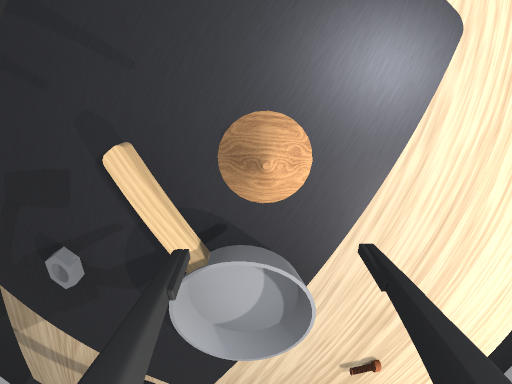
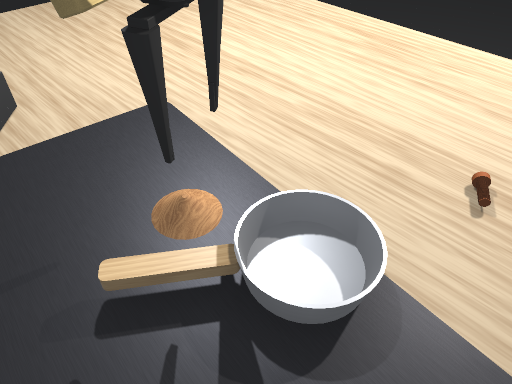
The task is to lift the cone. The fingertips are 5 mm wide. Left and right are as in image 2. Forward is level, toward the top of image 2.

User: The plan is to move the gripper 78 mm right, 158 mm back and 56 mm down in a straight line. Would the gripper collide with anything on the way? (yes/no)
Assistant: no
